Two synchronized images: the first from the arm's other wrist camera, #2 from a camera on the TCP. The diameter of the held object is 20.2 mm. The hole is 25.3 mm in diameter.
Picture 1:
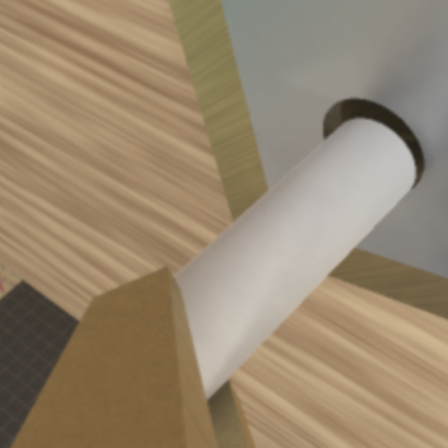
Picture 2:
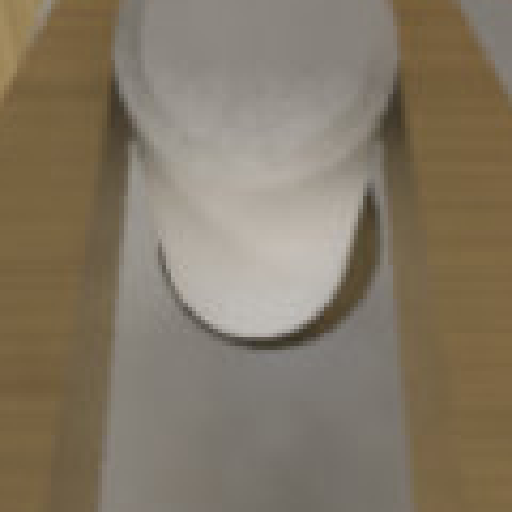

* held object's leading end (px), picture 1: [378, 154]
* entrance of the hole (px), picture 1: [371, 147]
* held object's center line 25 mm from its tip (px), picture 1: [311, 219]
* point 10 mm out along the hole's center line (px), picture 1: [346, 173]
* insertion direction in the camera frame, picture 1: [0.65, -0.60, 0.46]
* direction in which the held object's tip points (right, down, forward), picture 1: [0.67, -0.57, 0.48]
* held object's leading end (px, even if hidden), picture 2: [255, 246]
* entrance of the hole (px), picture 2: [269, 233]
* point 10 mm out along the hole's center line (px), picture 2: [265, 216]
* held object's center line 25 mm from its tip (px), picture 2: [255, 202]
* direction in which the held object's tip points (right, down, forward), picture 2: [0.00, 0.40, 0.92]
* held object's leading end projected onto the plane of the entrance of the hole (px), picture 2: [256, 247]
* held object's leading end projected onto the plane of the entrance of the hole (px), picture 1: [379, 153]
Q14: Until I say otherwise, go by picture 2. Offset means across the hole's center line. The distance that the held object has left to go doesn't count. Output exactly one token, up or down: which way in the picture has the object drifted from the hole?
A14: down
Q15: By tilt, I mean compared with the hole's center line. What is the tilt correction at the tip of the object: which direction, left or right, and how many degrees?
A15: Right, 3°
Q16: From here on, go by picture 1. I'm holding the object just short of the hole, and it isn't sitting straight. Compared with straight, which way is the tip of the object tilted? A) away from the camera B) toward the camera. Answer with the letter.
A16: A
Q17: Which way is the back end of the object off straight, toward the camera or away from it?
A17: Toward the camera, by 2°.
